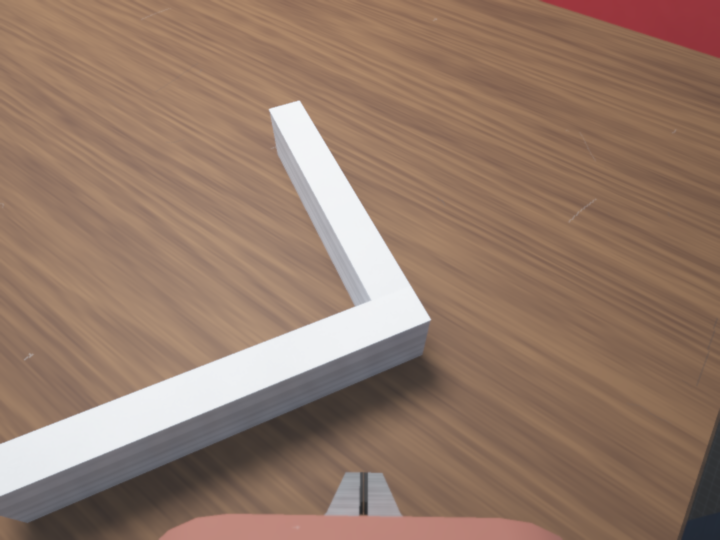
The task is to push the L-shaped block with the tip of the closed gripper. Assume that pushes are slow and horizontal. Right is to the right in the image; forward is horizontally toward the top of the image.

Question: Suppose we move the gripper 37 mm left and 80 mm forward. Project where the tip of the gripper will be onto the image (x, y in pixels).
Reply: (277, 280)

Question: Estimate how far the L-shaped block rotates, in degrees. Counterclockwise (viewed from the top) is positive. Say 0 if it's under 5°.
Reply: 0
